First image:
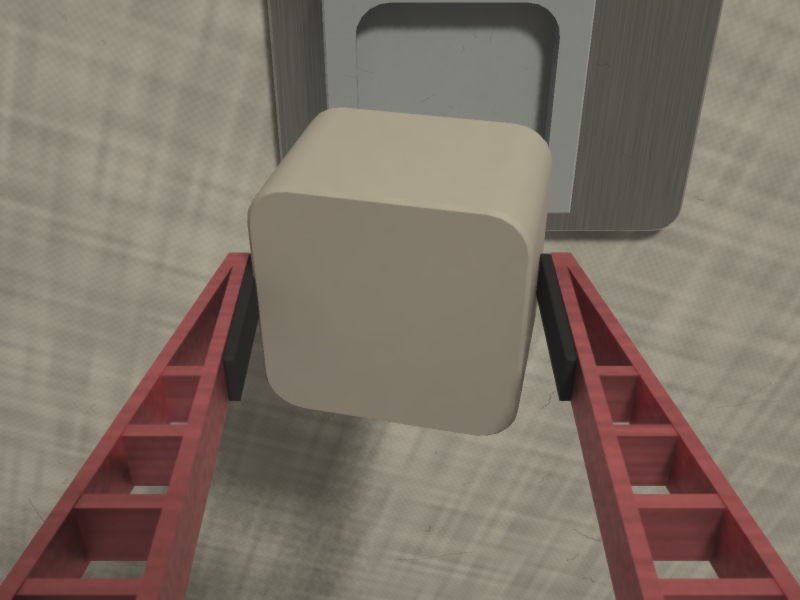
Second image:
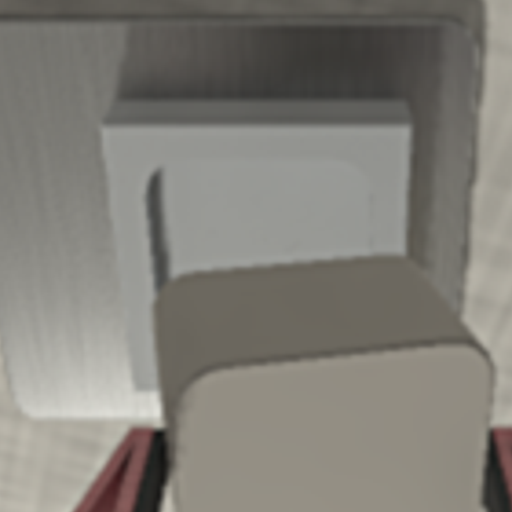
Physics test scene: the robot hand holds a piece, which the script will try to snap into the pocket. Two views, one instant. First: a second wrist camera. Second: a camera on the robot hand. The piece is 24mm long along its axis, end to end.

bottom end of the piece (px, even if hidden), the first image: [425, 224]
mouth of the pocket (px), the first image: [455, 101]
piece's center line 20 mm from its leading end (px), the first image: [394, 301]
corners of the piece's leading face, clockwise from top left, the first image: [309, 106], [552, 129], [531, 331], [321, 303]
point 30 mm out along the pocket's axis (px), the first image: [464, 176]
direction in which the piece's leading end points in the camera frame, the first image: [0.23, -0.56, 0.80]
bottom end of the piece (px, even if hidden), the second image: [293, 387]
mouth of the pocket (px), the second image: [261, 269]
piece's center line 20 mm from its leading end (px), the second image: [329, 471]
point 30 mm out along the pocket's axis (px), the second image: [250, 354]
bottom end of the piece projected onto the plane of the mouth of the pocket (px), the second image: [300, 259]
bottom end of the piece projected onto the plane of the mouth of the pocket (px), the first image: [420, 110]
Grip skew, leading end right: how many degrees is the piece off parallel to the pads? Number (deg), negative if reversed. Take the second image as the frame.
-13
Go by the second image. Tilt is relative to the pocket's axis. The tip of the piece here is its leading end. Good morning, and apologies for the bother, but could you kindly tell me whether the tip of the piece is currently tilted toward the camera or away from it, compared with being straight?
Away
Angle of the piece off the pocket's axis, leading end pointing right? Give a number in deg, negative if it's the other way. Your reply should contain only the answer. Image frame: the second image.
-13
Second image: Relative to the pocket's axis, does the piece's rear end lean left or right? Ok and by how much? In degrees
right, 13°
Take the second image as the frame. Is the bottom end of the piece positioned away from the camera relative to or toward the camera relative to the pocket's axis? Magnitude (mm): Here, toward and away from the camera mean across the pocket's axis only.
toward, 2.3 mm
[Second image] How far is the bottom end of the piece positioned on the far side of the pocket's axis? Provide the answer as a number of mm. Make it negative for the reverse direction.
-2.3
